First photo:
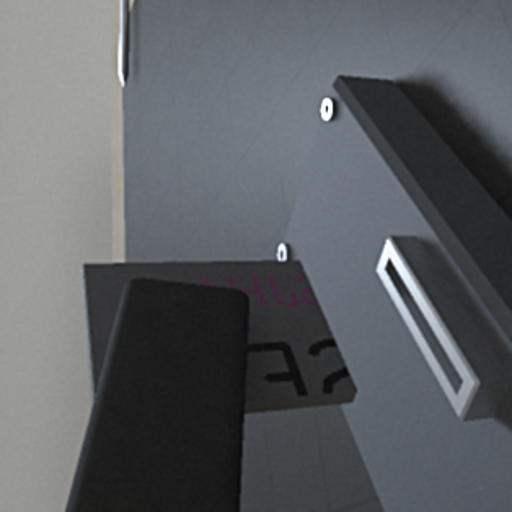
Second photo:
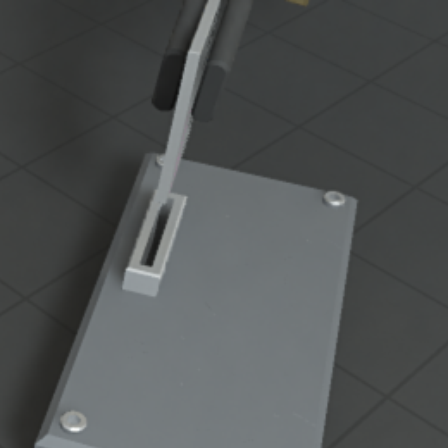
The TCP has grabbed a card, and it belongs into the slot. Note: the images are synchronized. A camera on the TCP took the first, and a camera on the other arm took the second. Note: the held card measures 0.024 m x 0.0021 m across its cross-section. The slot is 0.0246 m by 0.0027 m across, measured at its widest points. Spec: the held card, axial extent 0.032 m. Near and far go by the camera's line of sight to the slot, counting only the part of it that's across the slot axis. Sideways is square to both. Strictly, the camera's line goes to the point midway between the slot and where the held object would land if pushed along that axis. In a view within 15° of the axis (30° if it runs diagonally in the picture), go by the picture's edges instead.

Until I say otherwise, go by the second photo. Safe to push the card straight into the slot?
Yes. It's lined up and straight, so slide it straight in.
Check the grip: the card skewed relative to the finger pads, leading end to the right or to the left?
right
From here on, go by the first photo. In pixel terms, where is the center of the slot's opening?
(419, 319)
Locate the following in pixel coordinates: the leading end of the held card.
(325, 324)
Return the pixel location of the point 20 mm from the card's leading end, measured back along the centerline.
(183, 332)
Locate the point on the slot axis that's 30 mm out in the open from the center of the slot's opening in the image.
(224, 331)
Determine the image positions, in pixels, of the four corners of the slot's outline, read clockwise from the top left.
(389, 256), (463, 381), (456, 396), (384, 269)
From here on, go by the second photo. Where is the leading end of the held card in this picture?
(171, 169)
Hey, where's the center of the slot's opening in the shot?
(157, 230)
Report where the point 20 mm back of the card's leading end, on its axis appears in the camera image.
(192, 79)
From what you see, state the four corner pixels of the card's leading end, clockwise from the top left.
(178, 136), (188, 138), (165, 205), (154, 202)
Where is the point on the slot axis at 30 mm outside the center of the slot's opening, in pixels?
(186, 104)
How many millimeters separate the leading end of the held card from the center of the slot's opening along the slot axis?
15.4 mm
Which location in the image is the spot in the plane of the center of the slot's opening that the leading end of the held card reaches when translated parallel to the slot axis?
(157, 230)
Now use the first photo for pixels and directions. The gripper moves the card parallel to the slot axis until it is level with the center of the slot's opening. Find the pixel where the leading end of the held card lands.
(419, 319)
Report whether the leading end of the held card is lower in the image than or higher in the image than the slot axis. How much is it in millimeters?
higher, 0.1 mm
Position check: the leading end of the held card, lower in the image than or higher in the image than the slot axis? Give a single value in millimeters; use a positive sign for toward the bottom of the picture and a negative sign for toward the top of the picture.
-0.1
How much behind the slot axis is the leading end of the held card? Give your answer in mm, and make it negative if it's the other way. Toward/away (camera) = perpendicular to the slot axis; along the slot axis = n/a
0.1
